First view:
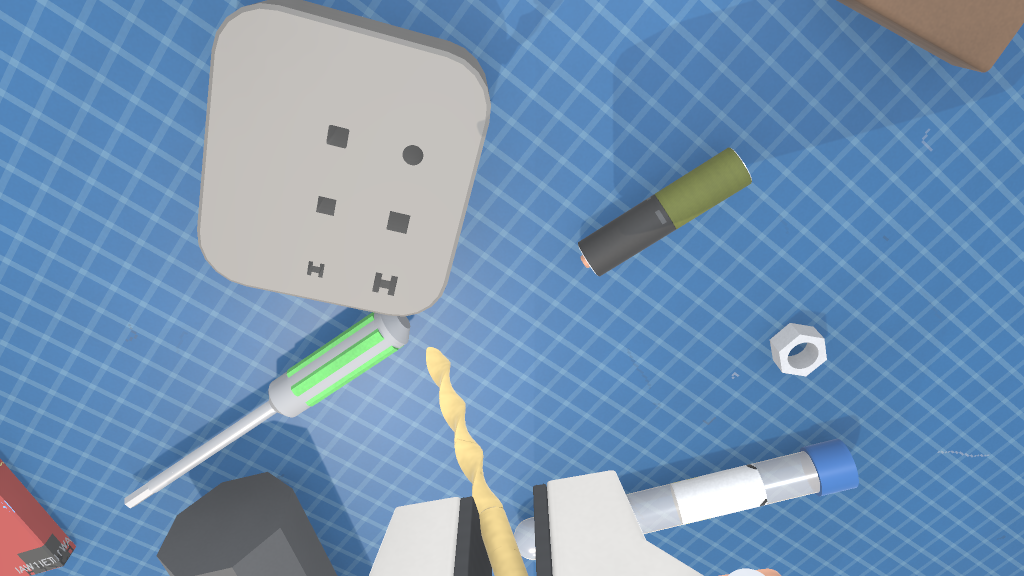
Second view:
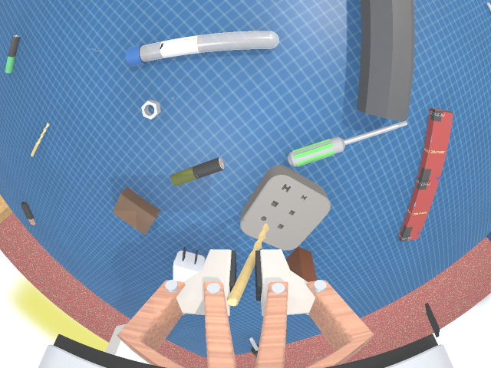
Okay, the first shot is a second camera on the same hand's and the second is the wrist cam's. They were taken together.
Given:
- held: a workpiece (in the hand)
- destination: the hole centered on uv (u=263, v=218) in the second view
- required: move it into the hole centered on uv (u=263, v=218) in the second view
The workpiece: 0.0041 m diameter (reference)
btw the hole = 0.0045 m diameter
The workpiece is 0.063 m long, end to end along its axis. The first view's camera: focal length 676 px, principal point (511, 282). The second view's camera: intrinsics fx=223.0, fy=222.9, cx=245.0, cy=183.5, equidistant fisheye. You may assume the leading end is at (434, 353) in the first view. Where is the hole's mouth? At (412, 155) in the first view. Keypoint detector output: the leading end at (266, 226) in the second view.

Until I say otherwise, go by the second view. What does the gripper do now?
Tilt the workpiece's rear end 11 degrees right and 14 degrees farther from the camera, pivoting on its leading end. Move the workpiece 2 mm left and 25 mm farther from the camera. Then guide it straight in.
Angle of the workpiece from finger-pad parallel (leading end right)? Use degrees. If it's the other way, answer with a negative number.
16
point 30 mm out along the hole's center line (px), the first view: (401, 202)
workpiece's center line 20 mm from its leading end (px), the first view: (463, 435)
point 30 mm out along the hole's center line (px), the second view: (263, 244)
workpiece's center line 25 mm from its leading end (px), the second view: (257, 248)
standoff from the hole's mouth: 41 mm
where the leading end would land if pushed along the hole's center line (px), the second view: (266, 191)
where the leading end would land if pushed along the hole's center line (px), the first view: (441, 258)
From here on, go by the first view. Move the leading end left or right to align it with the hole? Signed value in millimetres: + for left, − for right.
9
